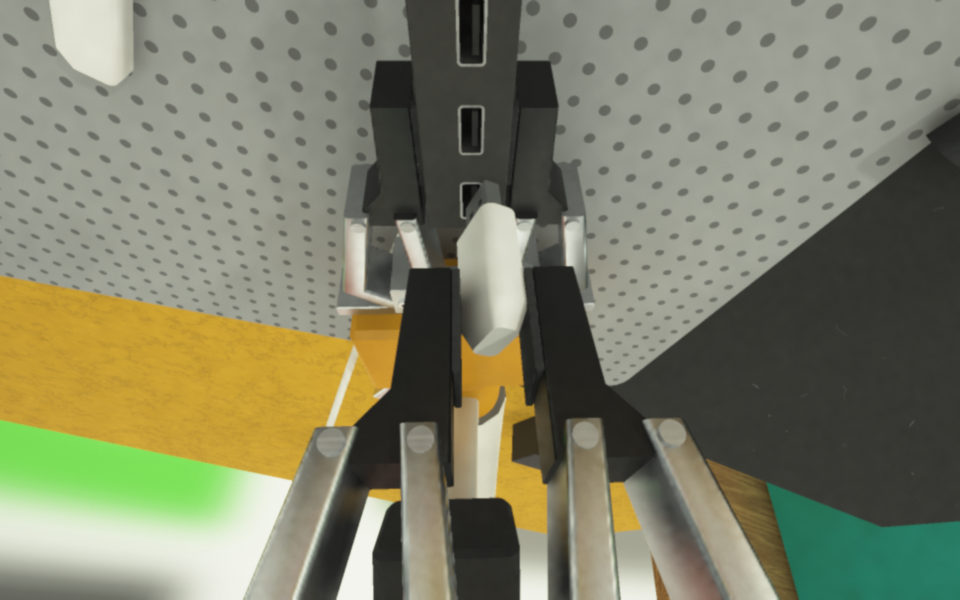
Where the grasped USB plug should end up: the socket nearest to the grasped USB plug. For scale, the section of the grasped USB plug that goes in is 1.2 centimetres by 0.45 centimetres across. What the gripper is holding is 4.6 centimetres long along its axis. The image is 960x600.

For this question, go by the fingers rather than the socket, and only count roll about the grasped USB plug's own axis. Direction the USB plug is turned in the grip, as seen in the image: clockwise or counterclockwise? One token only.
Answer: clockwise
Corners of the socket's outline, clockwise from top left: [461, 184], [480, 184], [479, 217], [462, 217]
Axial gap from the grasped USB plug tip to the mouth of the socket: 0 mm
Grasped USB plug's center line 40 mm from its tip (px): [493, 318]
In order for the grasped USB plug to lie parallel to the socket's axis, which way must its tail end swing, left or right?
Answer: Left
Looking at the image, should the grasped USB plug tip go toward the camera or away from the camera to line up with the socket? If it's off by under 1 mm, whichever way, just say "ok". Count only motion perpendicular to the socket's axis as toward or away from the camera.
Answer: Away
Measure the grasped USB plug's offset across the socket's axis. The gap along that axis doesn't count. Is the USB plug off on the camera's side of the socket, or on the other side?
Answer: the camera's side
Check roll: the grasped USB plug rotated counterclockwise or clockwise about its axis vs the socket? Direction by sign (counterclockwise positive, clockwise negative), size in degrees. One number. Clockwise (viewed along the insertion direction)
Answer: -26
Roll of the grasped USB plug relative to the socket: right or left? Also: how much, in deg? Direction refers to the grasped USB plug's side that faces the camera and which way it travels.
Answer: Right, 26°
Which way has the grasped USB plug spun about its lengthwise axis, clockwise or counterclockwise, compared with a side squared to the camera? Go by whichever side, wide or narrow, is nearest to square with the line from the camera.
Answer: Clockwise
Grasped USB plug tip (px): [481, 196]
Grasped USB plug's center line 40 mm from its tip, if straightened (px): [487, 318]
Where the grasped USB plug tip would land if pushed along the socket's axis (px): [481, 196]
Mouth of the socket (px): [471, 201]
